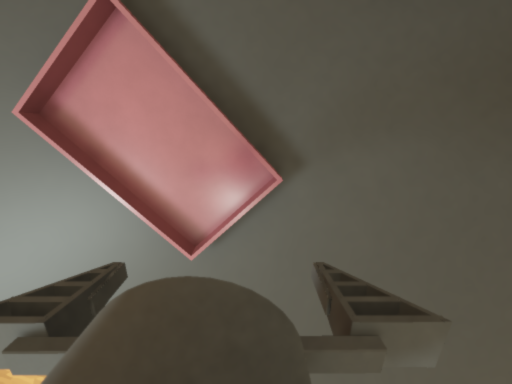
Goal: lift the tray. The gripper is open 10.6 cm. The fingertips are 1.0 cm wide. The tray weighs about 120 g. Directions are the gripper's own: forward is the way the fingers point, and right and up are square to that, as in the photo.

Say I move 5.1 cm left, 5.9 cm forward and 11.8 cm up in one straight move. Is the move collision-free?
Yes.
